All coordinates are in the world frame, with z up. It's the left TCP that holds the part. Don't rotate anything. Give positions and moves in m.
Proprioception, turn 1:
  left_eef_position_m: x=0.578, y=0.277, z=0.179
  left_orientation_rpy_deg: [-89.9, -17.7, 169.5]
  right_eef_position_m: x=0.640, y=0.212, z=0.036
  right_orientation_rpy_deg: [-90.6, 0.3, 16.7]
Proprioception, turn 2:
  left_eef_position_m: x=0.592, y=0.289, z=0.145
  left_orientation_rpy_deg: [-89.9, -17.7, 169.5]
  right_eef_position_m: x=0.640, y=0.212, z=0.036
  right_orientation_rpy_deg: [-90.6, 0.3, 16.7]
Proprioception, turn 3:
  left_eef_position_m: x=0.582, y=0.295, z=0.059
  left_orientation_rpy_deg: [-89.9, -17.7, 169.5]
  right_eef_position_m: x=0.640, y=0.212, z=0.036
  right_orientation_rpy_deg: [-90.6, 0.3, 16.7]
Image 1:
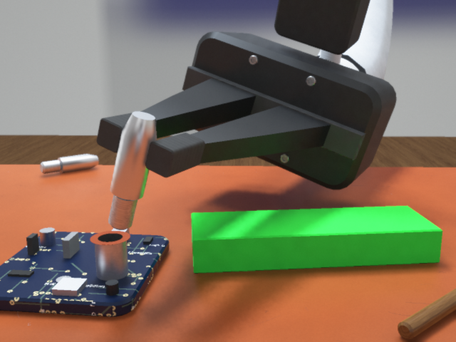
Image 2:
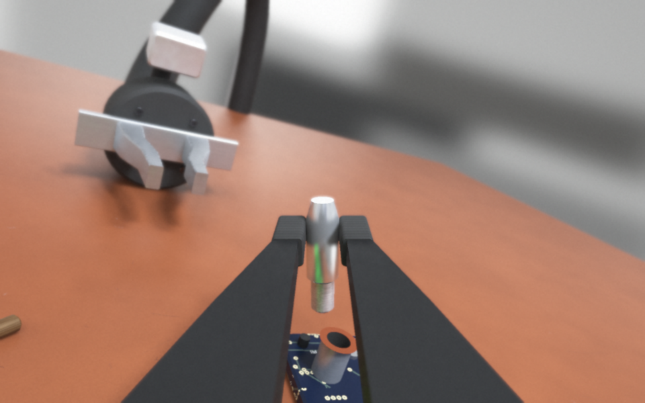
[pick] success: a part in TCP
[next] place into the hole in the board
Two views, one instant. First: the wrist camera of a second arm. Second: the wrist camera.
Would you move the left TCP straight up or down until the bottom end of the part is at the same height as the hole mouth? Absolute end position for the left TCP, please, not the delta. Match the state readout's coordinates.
x=0.582, y=0.295, z=0.051
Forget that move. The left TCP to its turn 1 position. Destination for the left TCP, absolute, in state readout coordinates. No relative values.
x=0.578, y=0.277, z=0.179
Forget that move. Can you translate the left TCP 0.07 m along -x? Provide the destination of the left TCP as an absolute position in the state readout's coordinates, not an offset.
x=0.512, y=0.295, z=0.059
